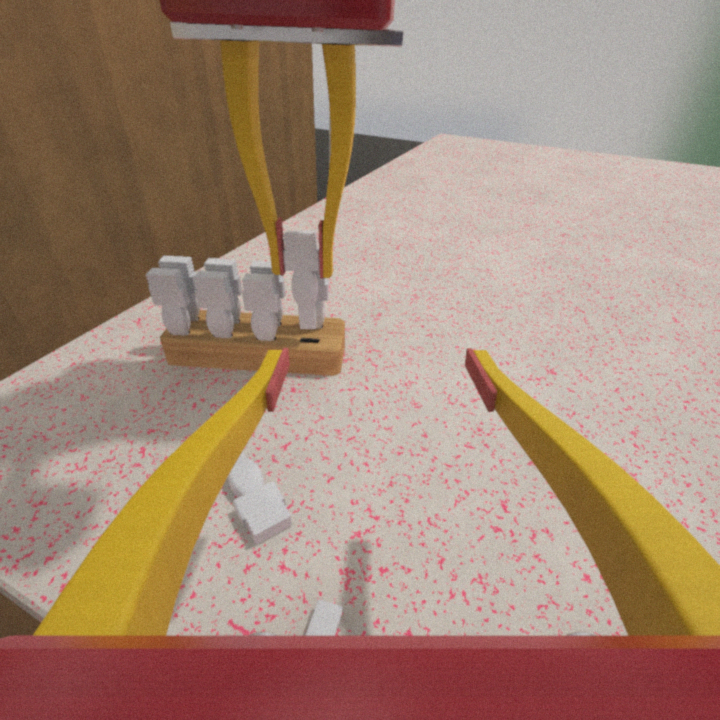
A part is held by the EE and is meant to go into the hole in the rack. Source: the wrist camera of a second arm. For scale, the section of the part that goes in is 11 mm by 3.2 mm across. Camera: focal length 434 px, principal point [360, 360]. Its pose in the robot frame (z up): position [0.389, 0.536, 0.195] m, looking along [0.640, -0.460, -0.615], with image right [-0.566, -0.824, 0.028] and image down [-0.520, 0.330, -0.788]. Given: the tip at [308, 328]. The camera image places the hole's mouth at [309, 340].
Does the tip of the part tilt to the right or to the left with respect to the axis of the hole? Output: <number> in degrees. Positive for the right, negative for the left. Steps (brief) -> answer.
Tip at [308, 328]
50 mm back along its center line: [301, 253]
If it were straight, that would be at [304, 258]
The difference has a component of 2.4 px to the left
At about 1.66 px/mm, that's 2.4 / 1.66 = 1.4 mm
Its tail end leans asin(1.4 / 50) = 2° that way, so its tip points to the right
Answer: 2
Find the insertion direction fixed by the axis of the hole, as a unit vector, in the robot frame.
[0.00, 0.00, -1.00]
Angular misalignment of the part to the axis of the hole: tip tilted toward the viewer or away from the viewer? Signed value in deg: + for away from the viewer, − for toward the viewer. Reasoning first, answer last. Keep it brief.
Tip at [308, 328]
50 mm back along its center line: [301, 253]
If it were straight, that would be at [304, 258]
The difference has a component of 6.0 px away from the viewer
At about 0.7 px/mm, that's 6.0 / 0.7 = 8.6 mm
Its tail end leans asin(8.6 / 50) = 10° that way, so its tip points toward the viewer
Answer: -10
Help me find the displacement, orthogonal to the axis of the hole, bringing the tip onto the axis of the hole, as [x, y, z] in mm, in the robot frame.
[-0.5, -0.3, 0.0]
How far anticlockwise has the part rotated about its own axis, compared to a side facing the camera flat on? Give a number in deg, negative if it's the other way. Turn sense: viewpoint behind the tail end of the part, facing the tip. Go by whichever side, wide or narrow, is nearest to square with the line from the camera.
-11
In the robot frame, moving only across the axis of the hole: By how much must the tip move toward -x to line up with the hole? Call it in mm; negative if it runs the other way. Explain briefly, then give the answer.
Move to the right ≈ 0.5 mm, along [-0.46, -0.89, 0.00]
Move away from the viewer ≈ -0.3 mm, along [0.89, -0.46, 0.00]
x: 0.5 × -0.46 + -0.3 × 0.89 = -0.5 mm
Answer: 0.5
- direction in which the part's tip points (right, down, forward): [0.02, 0.88, 0.48]
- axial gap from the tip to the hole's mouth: 10.0 mm
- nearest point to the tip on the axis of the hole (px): [309, 328]
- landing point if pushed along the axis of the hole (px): [309, 340]
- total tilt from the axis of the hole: 10°
